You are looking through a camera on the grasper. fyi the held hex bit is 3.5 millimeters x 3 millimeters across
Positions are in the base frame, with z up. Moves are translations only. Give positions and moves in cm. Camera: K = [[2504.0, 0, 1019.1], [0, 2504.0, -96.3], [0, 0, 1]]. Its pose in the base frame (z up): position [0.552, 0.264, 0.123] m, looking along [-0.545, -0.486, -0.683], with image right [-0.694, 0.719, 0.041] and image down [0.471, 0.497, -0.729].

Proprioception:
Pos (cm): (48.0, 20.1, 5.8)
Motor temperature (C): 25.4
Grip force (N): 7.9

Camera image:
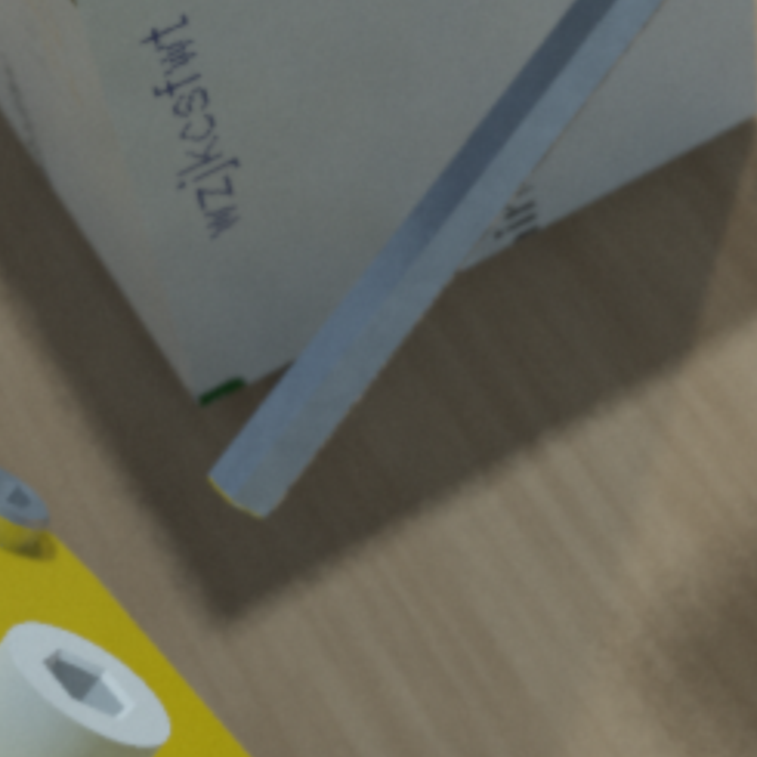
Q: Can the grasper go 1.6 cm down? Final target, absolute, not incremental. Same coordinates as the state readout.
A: (48.0, 20.1, 4.2)

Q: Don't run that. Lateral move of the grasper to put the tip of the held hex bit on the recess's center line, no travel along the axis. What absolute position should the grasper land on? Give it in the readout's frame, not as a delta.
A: (48.0, 20.1, 5.8)
